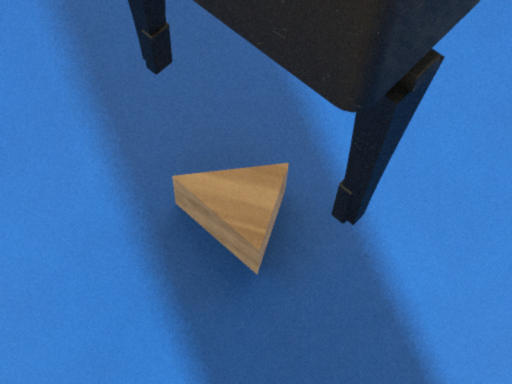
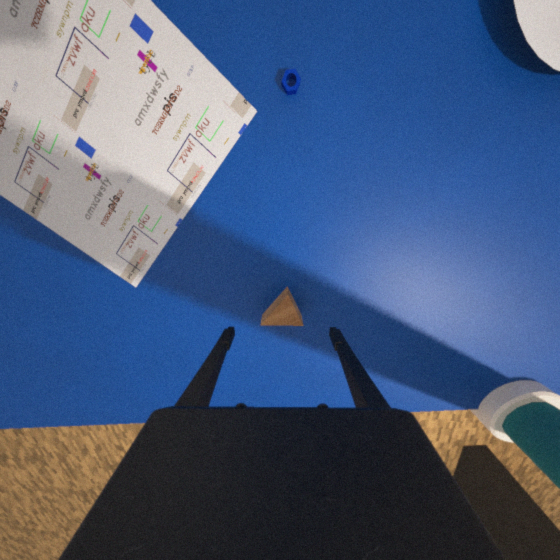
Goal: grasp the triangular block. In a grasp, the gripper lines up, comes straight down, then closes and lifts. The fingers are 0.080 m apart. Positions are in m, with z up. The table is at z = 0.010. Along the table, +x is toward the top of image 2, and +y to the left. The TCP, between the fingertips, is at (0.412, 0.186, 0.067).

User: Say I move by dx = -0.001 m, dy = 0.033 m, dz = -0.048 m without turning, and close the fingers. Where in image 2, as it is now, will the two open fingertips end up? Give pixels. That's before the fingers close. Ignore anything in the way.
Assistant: (214, 305) and (288, 305)

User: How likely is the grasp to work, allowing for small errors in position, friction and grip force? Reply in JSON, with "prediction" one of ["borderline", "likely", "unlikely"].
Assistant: {"prediction": "unlikely"}

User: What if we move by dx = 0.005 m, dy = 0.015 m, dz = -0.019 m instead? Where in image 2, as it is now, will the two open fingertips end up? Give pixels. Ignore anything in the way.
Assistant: (223, 314) and (308, 314)

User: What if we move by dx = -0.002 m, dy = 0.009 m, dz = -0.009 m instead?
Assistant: (227, 326) and (316, 326)
